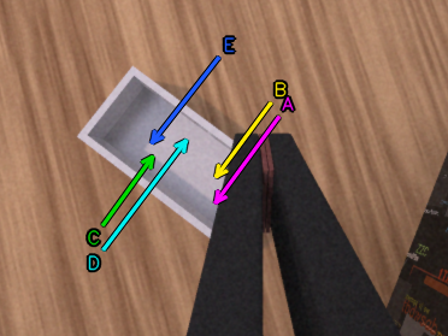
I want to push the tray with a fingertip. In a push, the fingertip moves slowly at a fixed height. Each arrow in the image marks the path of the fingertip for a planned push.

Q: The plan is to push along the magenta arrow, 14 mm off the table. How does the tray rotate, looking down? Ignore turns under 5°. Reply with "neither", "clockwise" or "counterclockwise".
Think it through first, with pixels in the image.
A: The push goes from [278, 117] to [216, 202].
In the image, it goes mostly down.
The center of mass is at [178, 154].
The push's line passes right of the center of mass.
Pushing down, right of the center of mass, turns it clockwise.
Answer: clockwise
